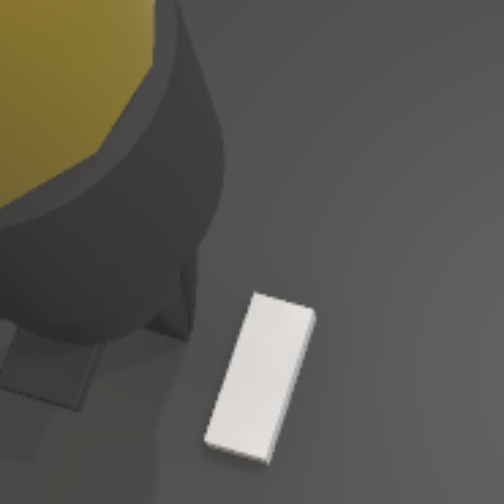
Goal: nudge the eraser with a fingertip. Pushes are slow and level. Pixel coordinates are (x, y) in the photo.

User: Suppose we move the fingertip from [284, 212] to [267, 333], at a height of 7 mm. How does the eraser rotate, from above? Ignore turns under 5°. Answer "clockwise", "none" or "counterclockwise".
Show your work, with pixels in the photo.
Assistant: In the photo, it goes mostly down.
The center of mass is at [261, 378].
The push's line passes through the center of mass.
Pushing down, through the center of mass, slides it with almost no turn.
Answer: none
